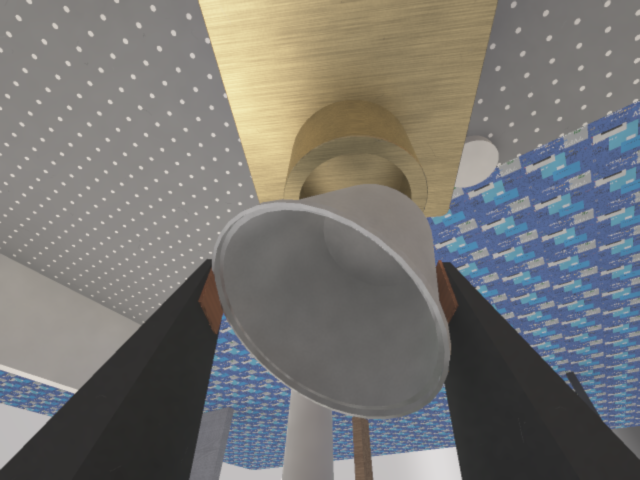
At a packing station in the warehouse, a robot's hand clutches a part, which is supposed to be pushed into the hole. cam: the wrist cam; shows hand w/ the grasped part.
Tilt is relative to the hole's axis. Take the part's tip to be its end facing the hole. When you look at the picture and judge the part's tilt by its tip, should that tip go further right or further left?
The tip should go further left.
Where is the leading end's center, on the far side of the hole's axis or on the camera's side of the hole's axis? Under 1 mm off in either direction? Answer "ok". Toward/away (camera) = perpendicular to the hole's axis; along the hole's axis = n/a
Far side
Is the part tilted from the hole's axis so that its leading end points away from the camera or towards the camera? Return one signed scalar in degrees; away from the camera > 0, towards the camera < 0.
18
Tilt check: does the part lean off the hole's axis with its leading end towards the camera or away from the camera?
Away
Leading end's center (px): [372, 239]
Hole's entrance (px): [354, 205]
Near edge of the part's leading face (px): [373, 184]
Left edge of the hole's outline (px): [300, 212]
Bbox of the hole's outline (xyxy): [298, 153, 411, 245]
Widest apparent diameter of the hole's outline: 113 px
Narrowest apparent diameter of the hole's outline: 91 px
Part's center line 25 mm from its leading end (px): [348, 271]
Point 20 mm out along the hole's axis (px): [357, 234]
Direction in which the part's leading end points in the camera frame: [0.46, -0.44, 0.77]
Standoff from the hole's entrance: 20.9 mm
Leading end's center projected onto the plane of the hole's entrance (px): [368, 207]
